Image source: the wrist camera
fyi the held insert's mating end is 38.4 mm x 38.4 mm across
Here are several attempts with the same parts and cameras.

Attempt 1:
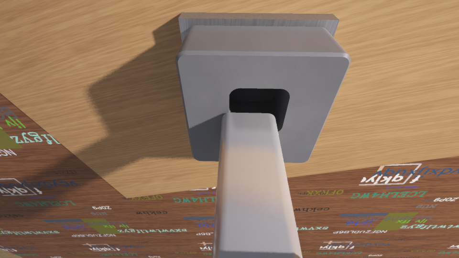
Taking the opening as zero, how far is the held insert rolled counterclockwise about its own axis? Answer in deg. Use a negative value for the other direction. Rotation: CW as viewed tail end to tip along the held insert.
+0.2
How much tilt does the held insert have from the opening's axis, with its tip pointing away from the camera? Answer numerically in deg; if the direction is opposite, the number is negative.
-0.7
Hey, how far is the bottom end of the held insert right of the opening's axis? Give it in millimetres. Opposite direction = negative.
-9
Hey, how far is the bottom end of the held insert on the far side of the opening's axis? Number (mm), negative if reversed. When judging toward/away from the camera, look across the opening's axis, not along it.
+17

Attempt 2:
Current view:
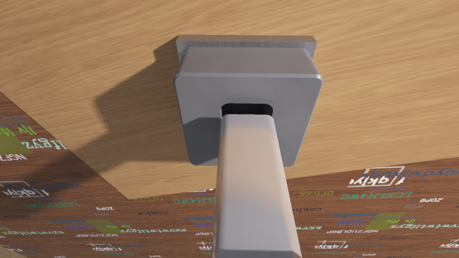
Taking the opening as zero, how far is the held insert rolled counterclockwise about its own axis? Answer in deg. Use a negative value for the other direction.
0.0
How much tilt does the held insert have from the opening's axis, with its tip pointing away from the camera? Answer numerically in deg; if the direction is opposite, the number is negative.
0.0
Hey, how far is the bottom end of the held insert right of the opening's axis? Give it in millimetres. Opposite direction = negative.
0
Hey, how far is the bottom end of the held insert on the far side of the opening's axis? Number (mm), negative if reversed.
0

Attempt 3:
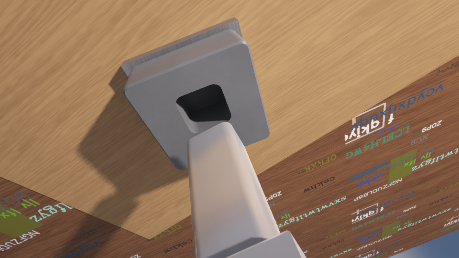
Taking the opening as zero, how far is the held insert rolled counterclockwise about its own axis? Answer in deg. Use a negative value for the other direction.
+7.9
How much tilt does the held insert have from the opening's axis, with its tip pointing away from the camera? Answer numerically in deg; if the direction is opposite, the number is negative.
0.0
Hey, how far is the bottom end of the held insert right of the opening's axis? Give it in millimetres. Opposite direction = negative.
+3
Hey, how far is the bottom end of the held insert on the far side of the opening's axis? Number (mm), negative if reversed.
+17

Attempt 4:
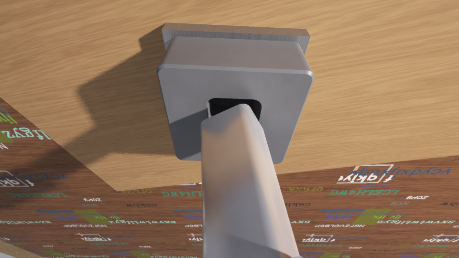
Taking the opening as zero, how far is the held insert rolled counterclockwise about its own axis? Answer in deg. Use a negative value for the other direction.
+28.9
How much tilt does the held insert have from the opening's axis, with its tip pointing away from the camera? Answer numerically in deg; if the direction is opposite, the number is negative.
-1.8
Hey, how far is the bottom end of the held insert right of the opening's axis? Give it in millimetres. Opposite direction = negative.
0
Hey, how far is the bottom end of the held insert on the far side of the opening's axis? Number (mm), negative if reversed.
0

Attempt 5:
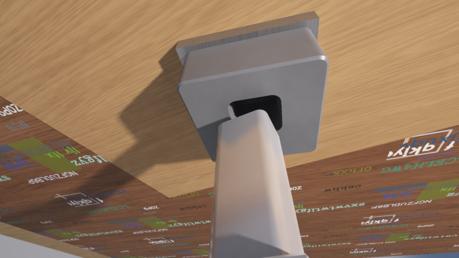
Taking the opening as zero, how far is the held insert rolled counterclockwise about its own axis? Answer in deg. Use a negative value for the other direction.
+15.1
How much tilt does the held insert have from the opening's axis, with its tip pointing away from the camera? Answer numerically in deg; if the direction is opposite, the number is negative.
+3.9
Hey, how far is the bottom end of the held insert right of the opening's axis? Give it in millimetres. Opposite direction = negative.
-6
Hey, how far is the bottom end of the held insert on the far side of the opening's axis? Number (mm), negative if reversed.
+3
